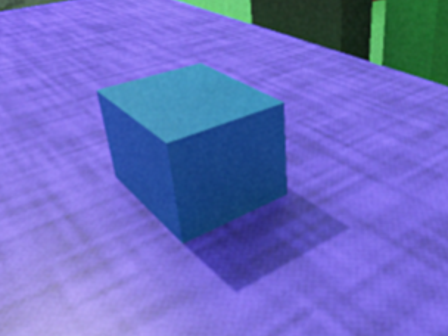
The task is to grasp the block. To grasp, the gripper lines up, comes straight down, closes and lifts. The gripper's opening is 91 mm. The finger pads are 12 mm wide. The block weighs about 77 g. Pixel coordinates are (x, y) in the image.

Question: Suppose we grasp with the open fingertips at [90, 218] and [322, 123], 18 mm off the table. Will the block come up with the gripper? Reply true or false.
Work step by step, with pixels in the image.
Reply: Way in: clear.
The fingers overlap it by 19 mm from their tips.
Width at the pads: 42 mm
Once gripped, the pads press on it head-on.
Weight: about 77 g
Center of mass: [192, 142], 20 mm horizontally from the middle of where it's gripped
The pads can hold that.
Answer: true
